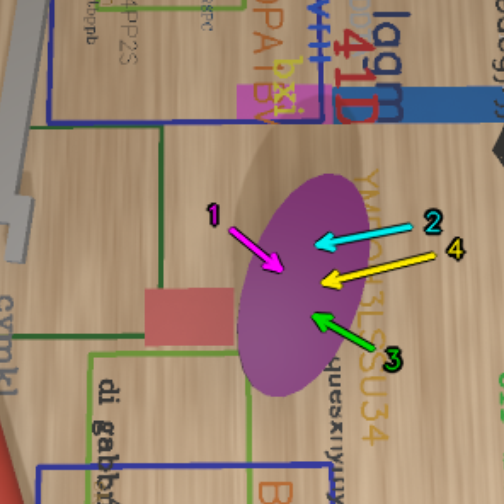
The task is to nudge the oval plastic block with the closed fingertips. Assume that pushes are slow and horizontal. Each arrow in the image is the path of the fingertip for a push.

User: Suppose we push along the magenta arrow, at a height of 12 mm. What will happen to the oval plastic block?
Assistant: It slides along with almost no turn.
